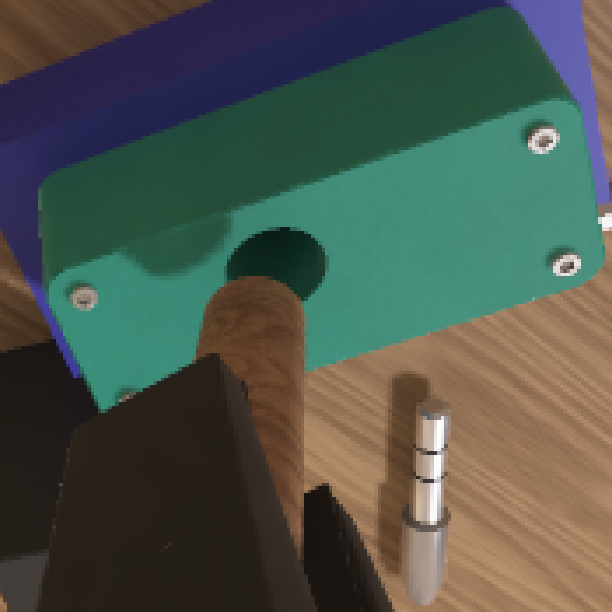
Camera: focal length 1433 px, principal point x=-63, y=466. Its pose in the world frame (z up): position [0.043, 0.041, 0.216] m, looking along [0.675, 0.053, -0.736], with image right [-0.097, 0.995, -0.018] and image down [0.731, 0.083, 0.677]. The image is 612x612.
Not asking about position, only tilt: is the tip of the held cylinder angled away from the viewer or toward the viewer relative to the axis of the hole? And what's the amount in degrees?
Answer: 19° away

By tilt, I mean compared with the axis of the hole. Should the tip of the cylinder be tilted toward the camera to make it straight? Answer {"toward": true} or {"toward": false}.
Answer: {"toward": true}

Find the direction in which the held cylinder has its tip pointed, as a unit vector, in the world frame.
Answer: [0.24, 0.24, -0.94]

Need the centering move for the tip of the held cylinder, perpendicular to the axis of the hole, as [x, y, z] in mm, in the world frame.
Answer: [-2.4, 4.1, 0.0]

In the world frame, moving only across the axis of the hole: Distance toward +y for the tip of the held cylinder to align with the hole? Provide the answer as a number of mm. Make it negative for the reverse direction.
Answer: 4

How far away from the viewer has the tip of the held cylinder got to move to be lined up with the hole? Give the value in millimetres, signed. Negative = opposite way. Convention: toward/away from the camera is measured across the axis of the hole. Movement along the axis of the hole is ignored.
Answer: 0

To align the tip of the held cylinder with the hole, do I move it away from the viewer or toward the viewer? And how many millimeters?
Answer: 0 mm

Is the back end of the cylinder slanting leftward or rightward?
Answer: It slants leftward.

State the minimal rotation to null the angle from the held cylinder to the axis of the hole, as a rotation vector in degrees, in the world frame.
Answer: [-14, 14, 0]

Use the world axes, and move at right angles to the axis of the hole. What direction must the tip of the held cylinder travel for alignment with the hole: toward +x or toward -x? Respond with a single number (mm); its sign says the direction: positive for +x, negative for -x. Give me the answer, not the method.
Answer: -2
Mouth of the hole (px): x=275, y=270
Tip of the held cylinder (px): x=253, y=324
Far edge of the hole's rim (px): x=285, y=308
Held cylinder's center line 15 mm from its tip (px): x=249, y=365
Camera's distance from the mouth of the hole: 21.2 cm
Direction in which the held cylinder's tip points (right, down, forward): [0.23, -0.44, 0.87]
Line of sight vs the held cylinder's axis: 21°
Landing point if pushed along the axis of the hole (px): x=243, y=281
